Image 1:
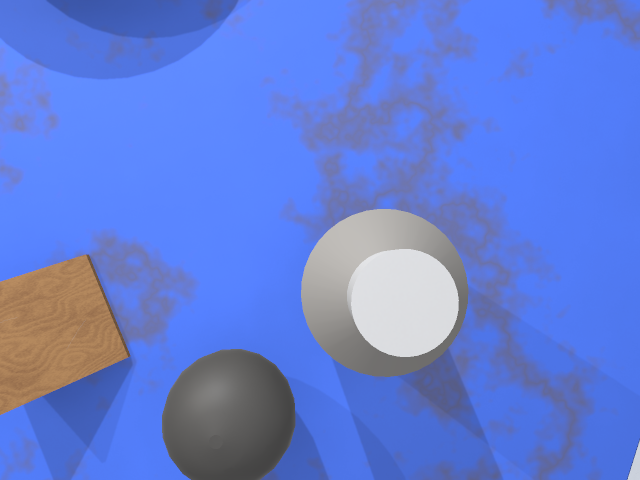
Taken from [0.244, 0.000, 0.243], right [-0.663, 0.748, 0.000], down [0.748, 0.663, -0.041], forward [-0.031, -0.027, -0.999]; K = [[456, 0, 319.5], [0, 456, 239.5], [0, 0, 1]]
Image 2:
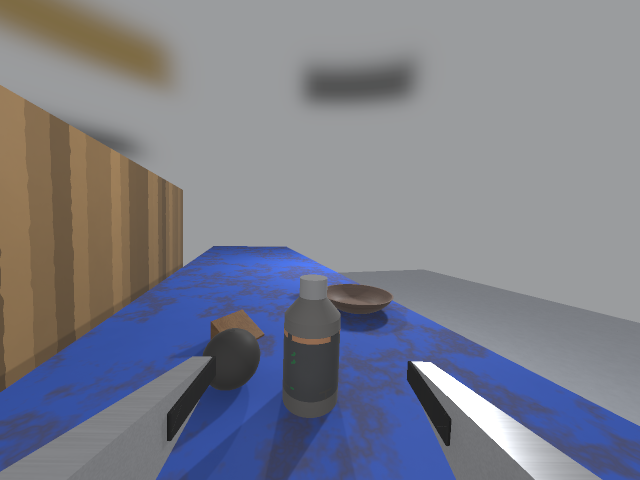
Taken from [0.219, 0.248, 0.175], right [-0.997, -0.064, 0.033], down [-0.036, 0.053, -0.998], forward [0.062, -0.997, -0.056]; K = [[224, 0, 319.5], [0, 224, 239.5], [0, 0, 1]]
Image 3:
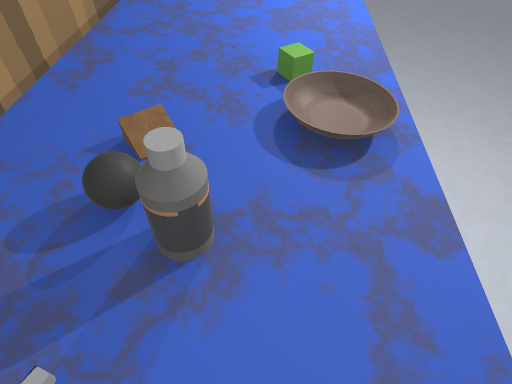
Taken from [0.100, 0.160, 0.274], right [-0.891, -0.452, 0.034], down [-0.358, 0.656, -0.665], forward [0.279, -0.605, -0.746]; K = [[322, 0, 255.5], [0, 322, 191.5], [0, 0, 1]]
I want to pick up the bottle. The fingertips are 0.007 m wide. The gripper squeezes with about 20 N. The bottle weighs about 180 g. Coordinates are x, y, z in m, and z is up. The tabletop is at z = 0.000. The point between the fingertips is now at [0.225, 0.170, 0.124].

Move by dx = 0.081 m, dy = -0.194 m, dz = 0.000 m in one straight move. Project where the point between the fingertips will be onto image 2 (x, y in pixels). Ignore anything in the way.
[263, 266]

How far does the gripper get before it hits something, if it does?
About 0.139 m

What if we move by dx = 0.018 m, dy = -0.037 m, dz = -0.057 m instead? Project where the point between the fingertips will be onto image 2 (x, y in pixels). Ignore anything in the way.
[283, 424]

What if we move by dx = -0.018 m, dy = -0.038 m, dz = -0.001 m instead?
[353, 327]
